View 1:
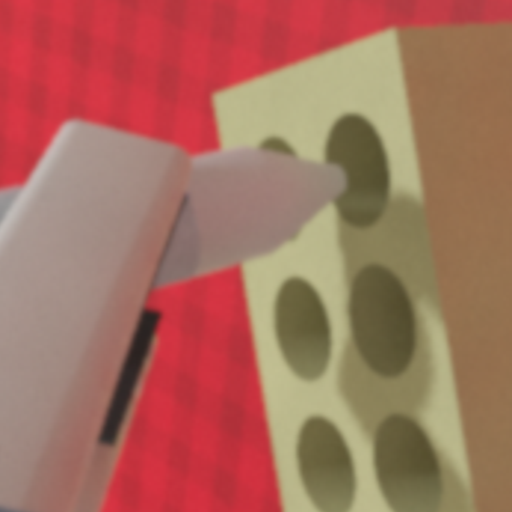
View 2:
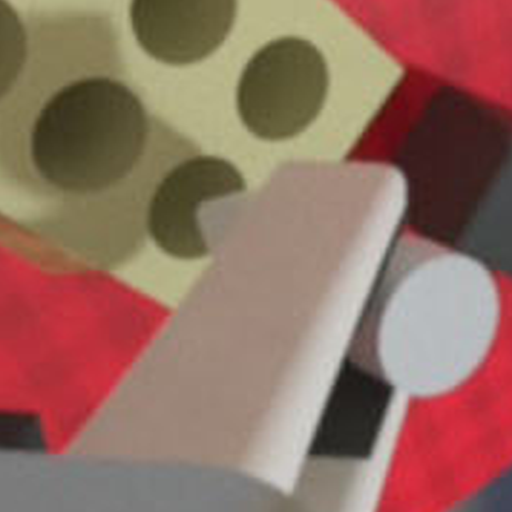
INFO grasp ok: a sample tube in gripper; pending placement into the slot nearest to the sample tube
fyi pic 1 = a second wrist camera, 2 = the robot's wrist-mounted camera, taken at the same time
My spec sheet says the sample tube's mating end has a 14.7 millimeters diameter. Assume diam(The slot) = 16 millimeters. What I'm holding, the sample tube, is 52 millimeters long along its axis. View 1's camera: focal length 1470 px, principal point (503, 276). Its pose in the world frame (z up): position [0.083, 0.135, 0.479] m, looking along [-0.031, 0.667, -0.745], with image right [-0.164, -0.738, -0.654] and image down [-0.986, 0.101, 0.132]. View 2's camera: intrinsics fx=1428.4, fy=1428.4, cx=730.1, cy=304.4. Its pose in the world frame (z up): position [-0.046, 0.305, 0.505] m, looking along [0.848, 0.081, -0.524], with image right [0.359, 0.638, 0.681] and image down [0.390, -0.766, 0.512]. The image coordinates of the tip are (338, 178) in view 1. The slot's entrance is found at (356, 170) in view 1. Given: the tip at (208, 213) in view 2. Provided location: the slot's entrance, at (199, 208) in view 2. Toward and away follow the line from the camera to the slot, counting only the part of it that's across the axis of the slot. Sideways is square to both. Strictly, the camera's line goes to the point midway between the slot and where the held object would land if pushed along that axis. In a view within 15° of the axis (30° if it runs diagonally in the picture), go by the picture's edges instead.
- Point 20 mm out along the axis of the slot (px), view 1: (228, 186)
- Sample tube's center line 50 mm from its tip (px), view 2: (431, 321)
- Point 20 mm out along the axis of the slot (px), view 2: (285, 260)
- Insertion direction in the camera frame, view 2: [-0.77, -0.39, 0.51]
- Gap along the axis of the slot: 3 mm
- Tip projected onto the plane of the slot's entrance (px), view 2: (196, 205)
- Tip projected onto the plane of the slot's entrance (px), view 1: (356, 176)

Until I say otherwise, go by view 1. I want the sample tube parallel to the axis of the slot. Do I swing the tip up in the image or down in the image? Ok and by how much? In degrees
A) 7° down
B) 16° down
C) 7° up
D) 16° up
A

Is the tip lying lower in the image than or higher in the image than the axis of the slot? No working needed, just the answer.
Lower

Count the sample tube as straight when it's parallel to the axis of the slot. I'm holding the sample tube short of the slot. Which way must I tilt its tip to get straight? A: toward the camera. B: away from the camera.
B
